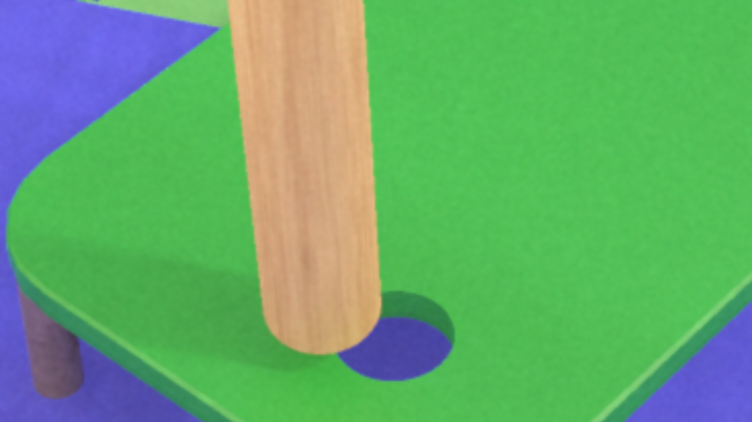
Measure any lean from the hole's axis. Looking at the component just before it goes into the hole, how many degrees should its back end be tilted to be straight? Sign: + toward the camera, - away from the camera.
-8.3°
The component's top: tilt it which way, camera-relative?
Away from the camera.
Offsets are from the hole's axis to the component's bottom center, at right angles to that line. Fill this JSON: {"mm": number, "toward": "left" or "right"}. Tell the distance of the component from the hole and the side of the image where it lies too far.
{"mm": 6, "toward": "left"}
